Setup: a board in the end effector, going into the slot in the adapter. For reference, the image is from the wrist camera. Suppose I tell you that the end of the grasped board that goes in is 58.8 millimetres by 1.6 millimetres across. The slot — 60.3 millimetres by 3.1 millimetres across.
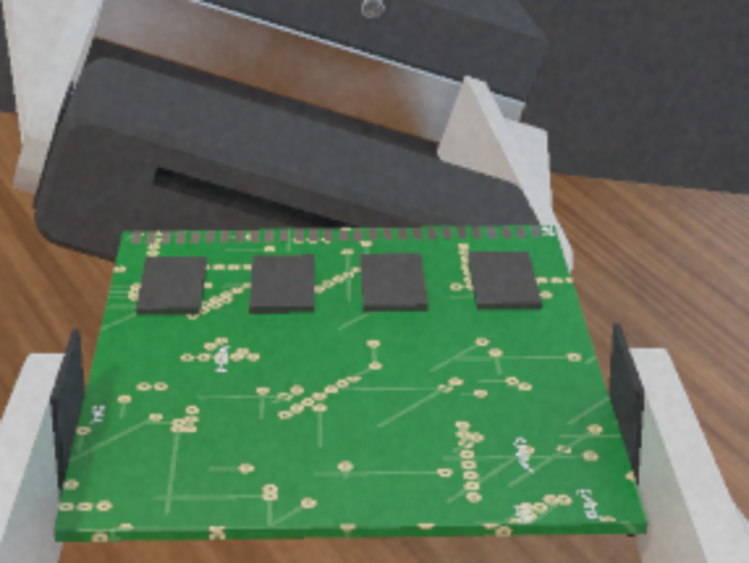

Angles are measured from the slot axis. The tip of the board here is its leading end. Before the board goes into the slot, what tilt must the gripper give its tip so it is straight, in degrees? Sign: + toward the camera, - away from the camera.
-5.8°
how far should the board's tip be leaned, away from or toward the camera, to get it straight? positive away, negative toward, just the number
+5.8°
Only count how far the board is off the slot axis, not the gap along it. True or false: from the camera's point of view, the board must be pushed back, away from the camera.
True
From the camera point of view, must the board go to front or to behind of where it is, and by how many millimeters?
To behind, 9.3 mm
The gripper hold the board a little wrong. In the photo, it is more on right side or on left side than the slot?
Left side
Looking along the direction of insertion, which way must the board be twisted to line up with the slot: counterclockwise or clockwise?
clockwise
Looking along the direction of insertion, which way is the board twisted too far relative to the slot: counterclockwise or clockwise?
counterclockwise
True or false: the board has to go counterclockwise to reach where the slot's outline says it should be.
False.
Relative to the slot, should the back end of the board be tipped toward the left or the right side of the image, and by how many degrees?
Toward the right side, 2.9 degrees
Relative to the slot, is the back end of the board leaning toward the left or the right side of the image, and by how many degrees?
Toward the left side, 2.9 degrees
